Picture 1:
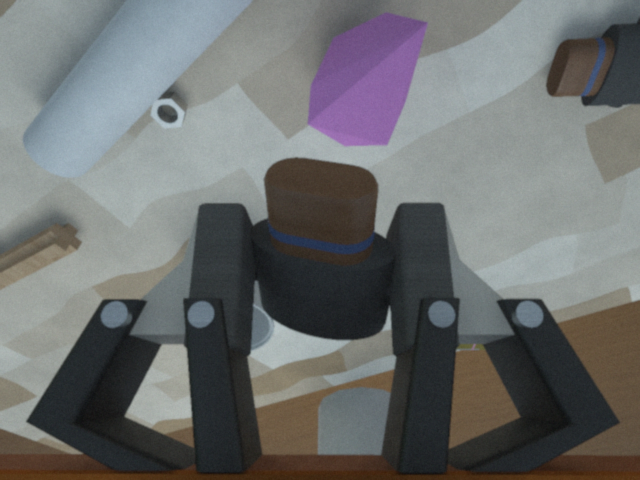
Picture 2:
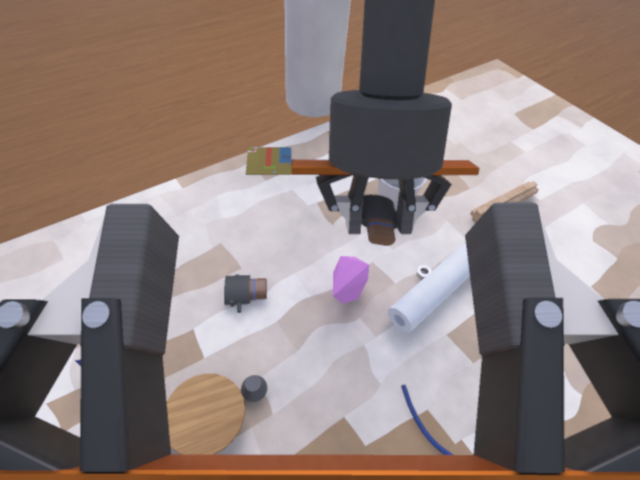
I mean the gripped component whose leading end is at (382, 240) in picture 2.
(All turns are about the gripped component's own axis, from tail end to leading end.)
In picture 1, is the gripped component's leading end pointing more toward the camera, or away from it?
toward

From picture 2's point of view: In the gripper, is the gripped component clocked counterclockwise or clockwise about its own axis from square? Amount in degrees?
clockwise, 16°

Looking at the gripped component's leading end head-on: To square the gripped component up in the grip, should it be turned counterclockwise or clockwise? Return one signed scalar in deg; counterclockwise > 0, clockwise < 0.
16

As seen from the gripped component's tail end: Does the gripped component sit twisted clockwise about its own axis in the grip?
no
